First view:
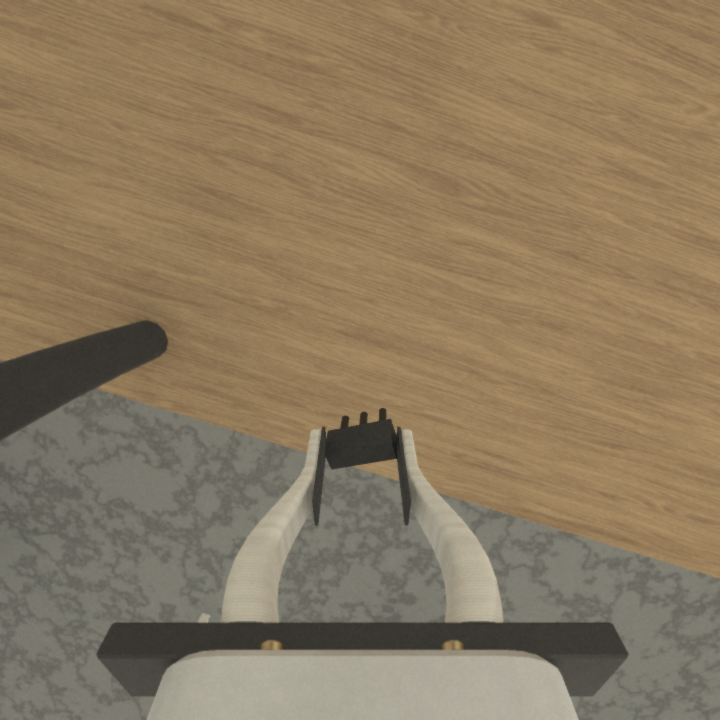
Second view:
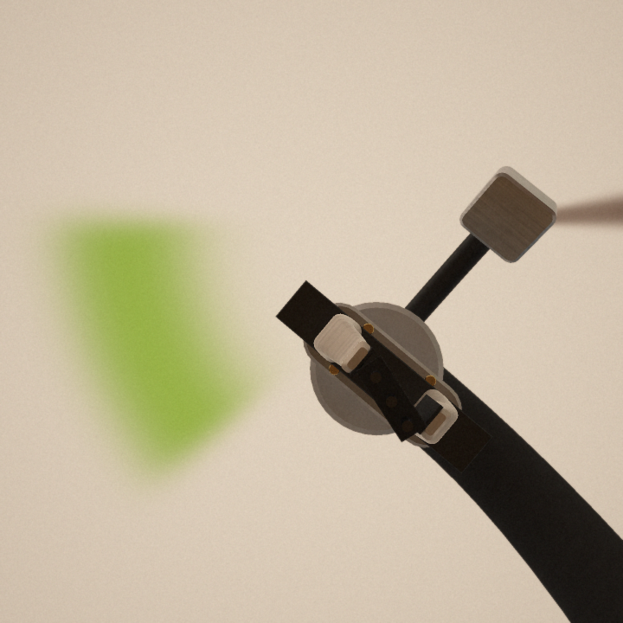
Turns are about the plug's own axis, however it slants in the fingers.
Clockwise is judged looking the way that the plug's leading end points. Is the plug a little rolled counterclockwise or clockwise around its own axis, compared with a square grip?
counterclockwise
